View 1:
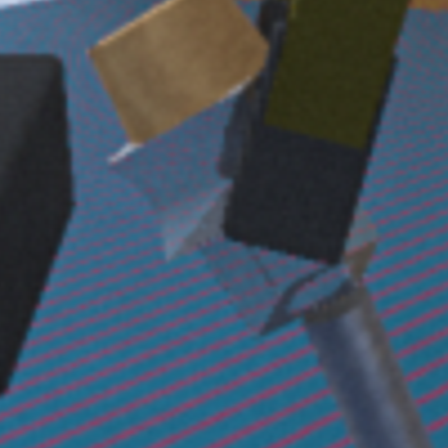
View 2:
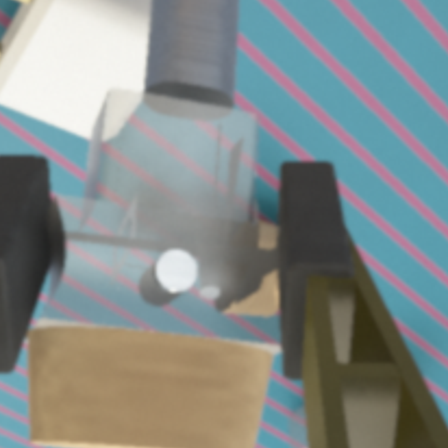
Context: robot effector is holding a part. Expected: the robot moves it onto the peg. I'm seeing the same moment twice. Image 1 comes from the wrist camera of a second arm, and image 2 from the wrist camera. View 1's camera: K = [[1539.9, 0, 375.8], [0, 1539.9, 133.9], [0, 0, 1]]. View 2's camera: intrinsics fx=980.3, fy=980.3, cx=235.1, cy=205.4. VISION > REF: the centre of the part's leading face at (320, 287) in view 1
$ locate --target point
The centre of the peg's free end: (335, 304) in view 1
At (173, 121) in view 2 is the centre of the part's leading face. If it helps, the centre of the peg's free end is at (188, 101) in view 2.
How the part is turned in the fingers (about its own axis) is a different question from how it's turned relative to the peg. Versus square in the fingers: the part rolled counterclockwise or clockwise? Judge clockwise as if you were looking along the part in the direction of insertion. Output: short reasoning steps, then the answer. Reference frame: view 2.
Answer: Across its leading end, its midline runs from (99, 108) to (244, 133)
Square in the fingers, that would run from (99, 116) to (247, 126)
So it's rolled about 16° clockwise
Answer: Clockwise
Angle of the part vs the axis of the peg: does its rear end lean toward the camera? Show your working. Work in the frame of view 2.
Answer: If it were straight, the part would be seen about 60° from end-on
It's seen about 69° from end-on
Its rear end leans 69 - 60 = 9° away from the camera, so its leading end points toward the camera
Answer: No
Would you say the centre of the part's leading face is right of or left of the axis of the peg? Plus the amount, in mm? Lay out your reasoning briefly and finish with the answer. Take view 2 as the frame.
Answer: Leading end at (173, 121), peg at (188, 101)
Gap along the axis ≈ 2.7 mm
Pushed straight on, it lands at (174, 105)
Its miss has a component of 13.7 px left
Scale that way ≈ 6.8 px/mm
Offset = 13.7 / 6.8 = 2.0 mm
Answer: Left, 2.0 mm
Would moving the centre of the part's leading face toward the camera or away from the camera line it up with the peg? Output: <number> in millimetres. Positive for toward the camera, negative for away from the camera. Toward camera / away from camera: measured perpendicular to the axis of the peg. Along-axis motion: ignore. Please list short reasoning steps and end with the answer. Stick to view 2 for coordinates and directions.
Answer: View 2: leading end at (173, 121), peg at (188, 101)
View 1: leading end at (320, 287), peg at (335, 304)
Let g be the gap along the axis, d the offset away from view 2's camera, and s the offset to the right in view 2
s ≈ -2.0 mm
In view 2 it looks 3.0 mm out along the axis: 0.85 g + 0.52 d = 3.0
In view 1 it looks -1.0 mm across the axis (right is positive): -0.99 d - 0.11 s = -1.0
Solving: g = 2.8 mm, d = 1.2 mm
Answer: +1.2
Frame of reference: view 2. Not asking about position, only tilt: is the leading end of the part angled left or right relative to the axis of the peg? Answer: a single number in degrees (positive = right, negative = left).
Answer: +1
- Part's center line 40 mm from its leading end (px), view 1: (178, 55)
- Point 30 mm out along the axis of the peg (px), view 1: (258, 117)
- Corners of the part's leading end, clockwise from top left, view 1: (285, 286), (383, 236), (360, 288), (253, 342)
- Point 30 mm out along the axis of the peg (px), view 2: (174, 293)
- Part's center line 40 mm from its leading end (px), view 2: (147, 397)
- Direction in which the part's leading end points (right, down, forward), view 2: [0.07, -0.95, 0.29]
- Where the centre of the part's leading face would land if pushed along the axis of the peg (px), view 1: (327, 303)
